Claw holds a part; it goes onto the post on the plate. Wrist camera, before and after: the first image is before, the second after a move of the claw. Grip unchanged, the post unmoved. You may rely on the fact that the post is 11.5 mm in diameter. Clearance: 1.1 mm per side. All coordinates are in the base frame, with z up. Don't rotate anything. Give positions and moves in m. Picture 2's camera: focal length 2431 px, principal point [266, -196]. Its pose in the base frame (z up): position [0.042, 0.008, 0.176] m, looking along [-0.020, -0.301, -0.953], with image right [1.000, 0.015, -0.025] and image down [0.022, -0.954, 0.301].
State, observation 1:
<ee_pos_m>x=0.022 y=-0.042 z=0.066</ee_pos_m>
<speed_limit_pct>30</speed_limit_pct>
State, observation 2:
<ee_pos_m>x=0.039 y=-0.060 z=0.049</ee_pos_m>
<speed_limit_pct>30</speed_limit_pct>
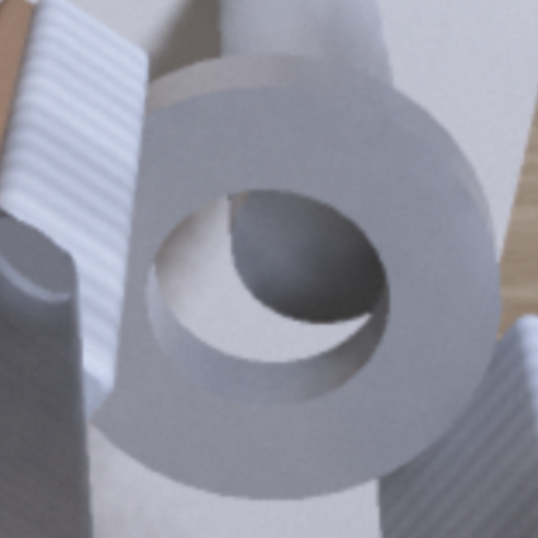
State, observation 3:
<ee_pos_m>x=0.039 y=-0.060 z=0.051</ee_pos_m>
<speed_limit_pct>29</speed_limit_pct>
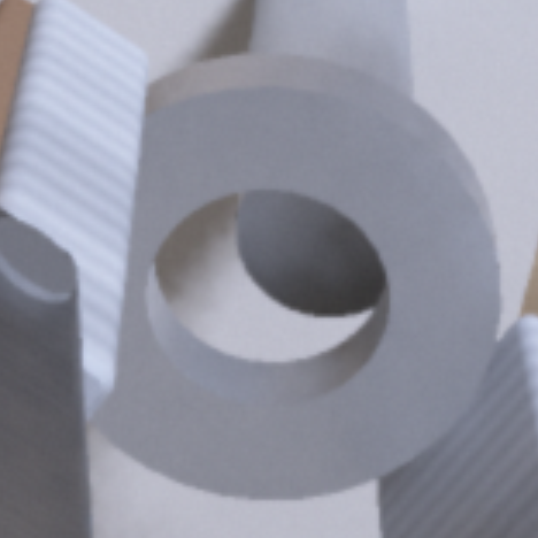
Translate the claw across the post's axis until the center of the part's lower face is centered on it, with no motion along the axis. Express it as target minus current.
x=0.003 y=-0.002 z=0.000

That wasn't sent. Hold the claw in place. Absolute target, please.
x=0.039 y=-0.060 z=0.051

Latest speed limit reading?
29%
